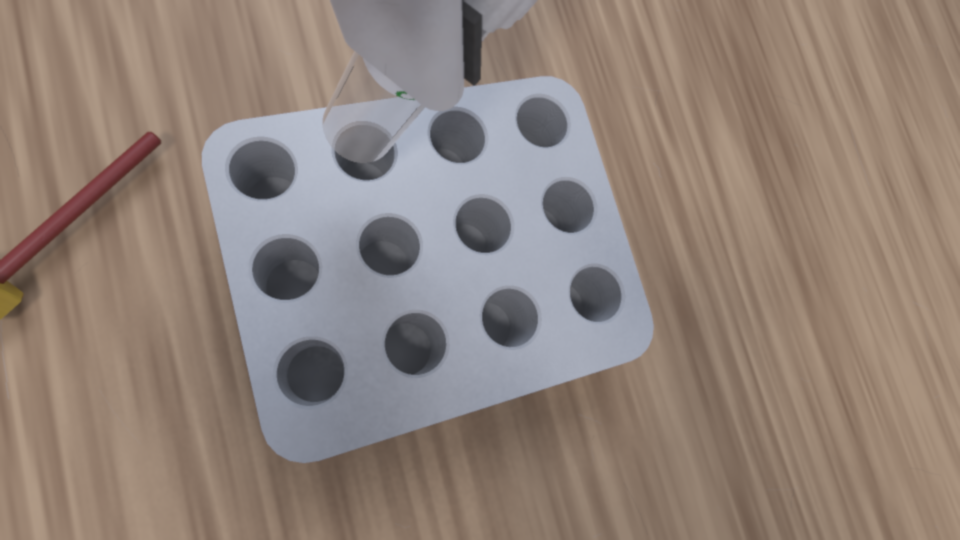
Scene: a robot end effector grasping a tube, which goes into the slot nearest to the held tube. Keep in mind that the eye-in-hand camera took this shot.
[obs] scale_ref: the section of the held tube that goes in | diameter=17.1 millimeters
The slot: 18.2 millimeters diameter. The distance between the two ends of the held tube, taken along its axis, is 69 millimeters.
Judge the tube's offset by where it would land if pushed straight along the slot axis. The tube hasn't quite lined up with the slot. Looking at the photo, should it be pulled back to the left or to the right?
It should be pulled back to the right.
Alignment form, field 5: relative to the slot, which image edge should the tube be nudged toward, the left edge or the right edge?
Right edge
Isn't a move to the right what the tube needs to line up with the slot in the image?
Yes
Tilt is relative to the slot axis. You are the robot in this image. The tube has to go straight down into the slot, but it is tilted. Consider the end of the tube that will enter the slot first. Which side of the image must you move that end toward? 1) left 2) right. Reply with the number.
2
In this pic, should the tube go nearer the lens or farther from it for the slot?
Farther
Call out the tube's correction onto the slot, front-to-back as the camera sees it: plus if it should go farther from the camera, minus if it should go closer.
+9.5 mm
